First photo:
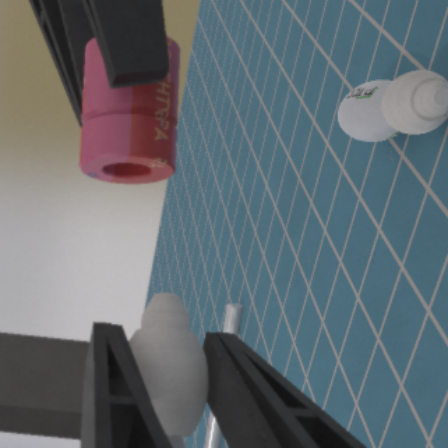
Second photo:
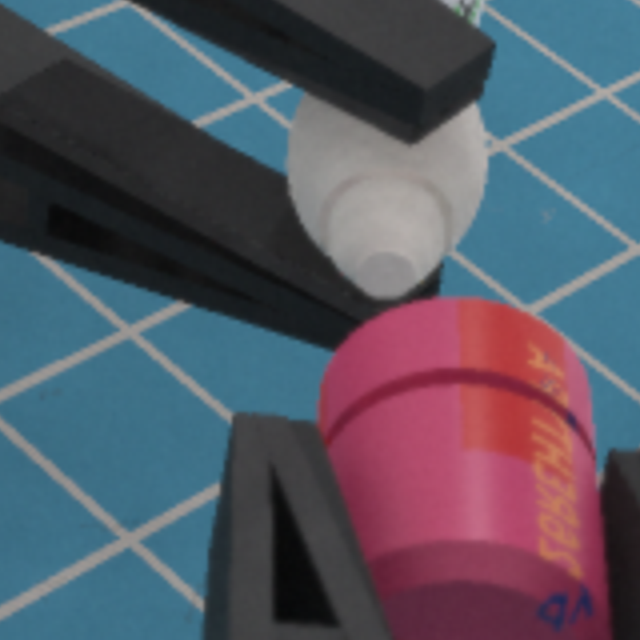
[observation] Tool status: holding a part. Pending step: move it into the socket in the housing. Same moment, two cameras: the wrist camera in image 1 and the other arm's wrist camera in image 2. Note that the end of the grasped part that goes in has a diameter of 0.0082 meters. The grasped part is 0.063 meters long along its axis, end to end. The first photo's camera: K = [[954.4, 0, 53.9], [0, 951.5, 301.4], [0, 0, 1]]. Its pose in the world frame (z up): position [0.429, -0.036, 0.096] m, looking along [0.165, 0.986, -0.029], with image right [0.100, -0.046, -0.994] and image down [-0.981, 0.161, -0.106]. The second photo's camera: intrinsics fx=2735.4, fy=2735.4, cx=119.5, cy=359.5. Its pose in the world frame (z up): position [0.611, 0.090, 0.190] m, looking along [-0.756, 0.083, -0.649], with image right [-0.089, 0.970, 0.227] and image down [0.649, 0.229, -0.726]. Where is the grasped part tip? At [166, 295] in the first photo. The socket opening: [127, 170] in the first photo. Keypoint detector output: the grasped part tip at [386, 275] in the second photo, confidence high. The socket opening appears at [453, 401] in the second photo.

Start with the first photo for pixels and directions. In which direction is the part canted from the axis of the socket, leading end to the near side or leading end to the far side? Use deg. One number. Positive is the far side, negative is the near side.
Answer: 0

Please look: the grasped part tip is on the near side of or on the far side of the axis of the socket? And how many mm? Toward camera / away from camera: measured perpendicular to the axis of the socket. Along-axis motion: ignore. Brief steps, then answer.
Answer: The first photo: leading end at [166, 295], socket at [127, 170]
The second photo: leading end at [386, 275], socket at [453, 401]
Let g be the gap along the axis, d the offset away from the first photo's camera, and s the offset to the right in the first photo
s ≈ 7.7 mm
In the first photo it looks 20.7 mm out along the axis: 0.95 g + 0.3 d - 0.01 s = 20.7
In the second photo it looks -4.5 mm across the axis (right is positive): 0.9 d - 0.44 s = -4.5
Solving: g = 22.3 mm, d = -1.2 mm
Answer: Near side, 1.2 mm
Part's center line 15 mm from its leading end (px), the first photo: [163, 383]
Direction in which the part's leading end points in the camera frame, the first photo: [0.06, -0.98, 0.16]
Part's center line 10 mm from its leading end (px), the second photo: [386, 195]
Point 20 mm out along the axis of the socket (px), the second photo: [449, 217]
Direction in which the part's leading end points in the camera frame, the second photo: [-0.08, 0.62, -0.78]
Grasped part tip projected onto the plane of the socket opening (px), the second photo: [385, 479]
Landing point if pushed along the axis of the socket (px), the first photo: [171, 170]
